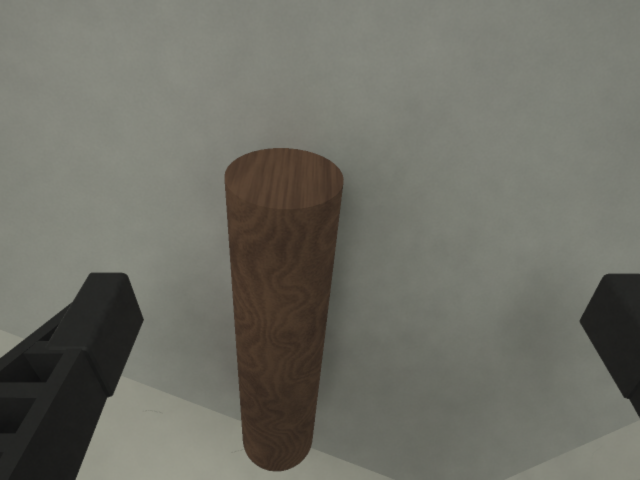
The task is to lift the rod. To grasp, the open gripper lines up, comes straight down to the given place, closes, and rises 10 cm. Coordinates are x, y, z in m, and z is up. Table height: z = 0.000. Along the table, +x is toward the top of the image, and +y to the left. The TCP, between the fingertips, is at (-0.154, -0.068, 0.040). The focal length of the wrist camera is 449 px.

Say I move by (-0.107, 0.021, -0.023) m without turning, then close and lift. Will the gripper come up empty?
No
